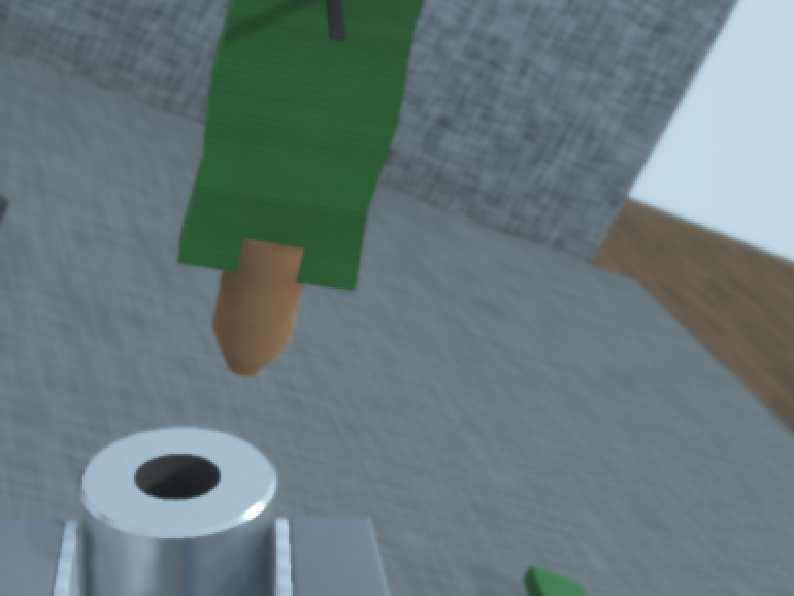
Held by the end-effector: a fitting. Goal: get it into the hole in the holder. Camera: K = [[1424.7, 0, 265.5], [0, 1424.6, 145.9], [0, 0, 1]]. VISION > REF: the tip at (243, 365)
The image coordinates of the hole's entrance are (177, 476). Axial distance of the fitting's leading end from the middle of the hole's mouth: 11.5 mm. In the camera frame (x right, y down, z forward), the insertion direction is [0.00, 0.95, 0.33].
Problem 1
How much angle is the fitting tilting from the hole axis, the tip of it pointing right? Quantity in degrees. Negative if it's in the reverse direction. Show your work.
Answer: Tip at (243, 365)
30 mm back along its center line: (318, 28)
If it were straight, that would be at (241, 3)
The difference has a component of 73.7 px right
At about 13.7 px/mm, that's 73.7 / 13.7 = 5.4 mm
Its rear end leans asin(5.4 / 30) = 10° that way, so its tip points left
=> -10

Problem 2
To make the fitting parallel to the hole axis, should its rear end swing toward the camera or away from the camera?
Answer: away

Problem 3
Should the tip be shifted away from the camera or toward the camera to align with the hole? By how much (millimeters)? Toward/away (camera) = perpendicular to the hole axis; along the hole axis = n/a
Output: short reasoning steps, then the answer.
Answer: Tip at (243, 365), hole at (177, 476)
Gap along the axis ≈ 11.5 mm
Pushed straight in, it lands at (243, 489)
Its miss has a component of 14.7 px toward the camera
Scale that way ≈ 6.5 px/mm
Offset = 14.7 / 6.5 = 2.3 mm
=> away, 2.3 mm
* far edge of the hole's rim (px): (178, 453)
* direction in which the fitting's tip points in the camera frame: [-0.19, 0.87, 0.45]
